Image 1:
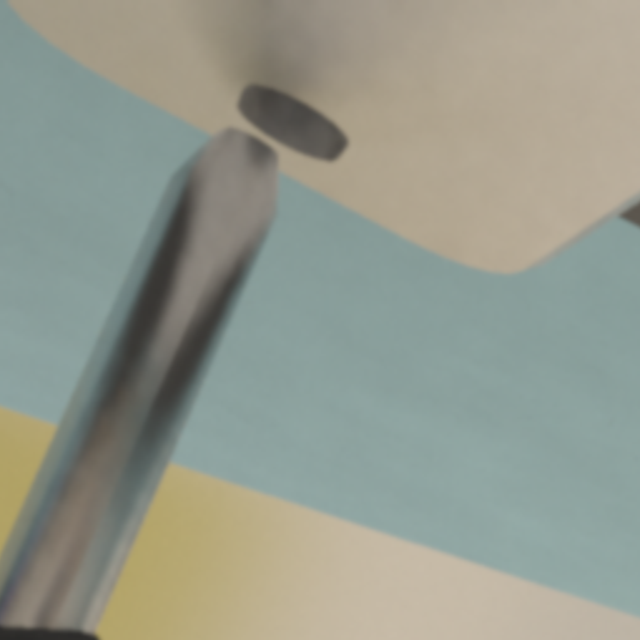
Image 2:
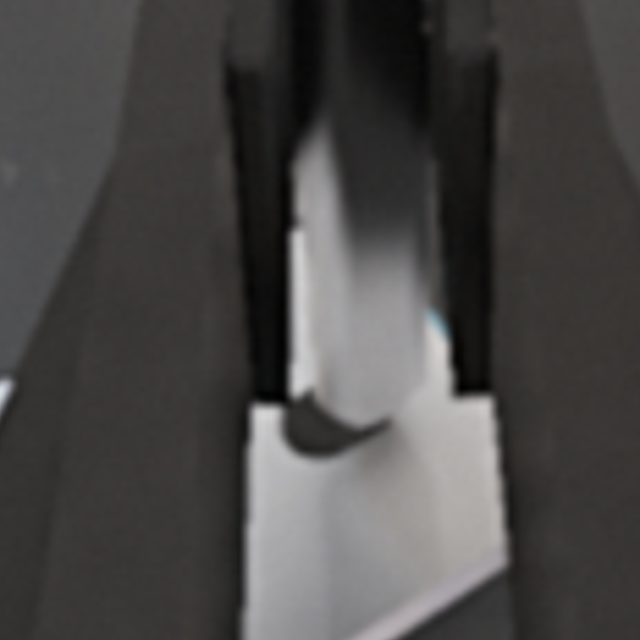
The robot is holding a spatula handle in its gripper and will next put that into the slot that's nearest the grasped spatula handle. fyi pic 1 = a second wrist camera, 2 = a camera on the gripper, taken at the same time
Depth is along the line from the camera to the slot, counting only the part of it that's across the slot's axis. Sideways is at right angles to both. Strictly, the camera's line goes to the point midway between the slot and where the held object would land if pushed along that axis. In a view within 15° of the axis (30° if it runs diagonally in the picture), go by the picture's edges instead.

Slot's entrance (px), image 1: (293, 124)
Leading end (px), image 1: (246, 145)
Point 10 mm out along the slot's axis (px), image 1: (236, 252)
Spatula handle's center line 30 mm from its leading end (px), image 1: (69, 543)
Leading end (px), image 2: (371, 403)
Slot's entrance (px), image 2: (337, 413)
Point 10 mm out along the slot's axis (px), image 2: (332, 351)
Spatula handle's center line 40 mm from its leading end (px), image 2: (361, 94)
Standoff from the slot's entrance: 2.2 mm
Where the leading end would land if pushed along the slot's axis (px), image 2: (372, 417)
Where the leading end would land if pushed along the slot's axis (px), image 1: (259, 117)
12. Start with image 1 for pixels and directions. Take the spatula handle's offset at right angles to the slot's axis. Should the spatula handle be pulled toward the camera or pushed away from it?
pulled
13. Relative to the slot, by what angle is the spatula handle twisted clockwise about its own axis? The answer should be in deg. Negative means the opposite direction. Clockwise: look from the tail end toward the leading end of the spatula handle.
12
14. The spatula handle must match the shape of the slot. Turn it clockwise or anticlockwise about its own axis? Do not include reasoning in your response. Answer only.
Anticlockwise
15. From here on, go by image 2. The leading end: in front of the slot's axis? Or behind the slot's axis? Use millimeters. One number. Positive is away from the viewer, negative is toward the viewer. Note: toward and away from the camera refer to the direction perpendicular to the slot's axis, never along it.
-0.5
